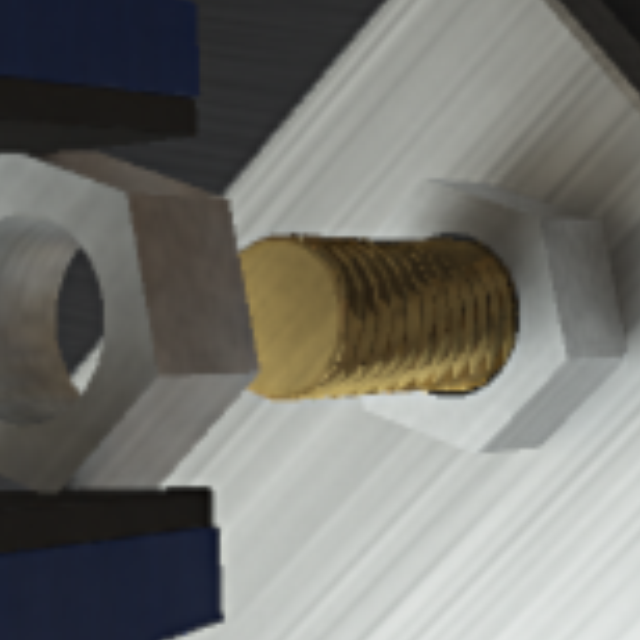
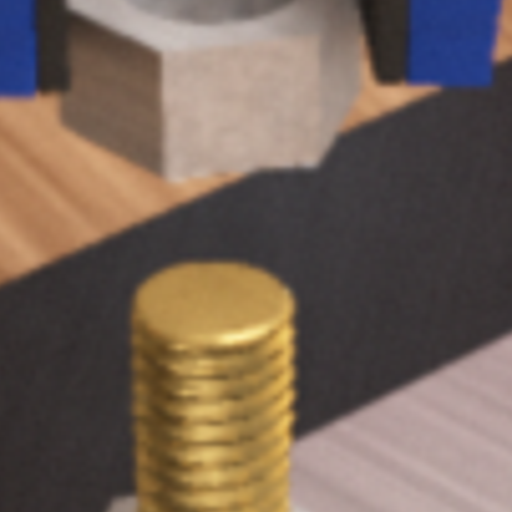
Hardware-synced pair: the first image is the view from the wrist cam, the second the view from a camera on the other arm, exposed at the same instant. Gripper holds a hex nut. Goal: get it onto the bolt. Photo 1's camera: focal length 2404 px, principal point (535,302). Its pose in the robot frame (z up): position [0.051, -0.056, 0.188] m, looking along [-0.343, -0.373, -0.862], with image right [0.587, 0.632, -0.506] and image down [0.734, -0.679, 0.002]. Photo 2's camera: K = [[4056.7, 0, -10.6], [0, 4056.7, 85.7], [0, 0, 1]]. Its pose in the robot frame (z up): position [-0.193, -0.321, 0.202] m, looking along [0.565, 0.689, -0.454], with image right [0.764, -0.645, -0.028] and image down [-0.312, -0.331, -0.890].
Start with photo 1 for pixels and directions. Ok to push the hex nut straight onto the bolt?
Yes. It's lined up and straight, so guide it straight on.
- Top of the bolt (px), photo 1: (275,317)
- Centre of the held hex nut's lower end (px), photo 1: (131,319)
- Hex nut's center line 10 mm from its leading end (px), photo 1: (24,319)
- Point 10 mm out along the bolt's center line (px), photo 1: (185,318)
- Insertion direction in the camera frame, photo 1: [0.51, 0.00, 0.86]
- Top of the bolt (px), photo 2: (212,298)
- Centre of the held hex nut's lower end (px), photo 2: (211,112)
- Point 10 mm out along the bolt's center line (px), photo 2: (211,179)
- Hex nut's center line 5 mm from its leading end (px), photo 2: (210,50)
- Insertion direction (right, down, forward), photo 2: [0.03, 0.89, 0.45]
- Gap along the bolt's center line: 15.4 mm
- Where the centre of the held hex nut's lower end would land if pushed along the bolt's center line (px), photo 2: (212,298)
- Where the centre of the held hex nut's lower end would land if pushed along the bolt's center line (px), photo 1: (274,317)
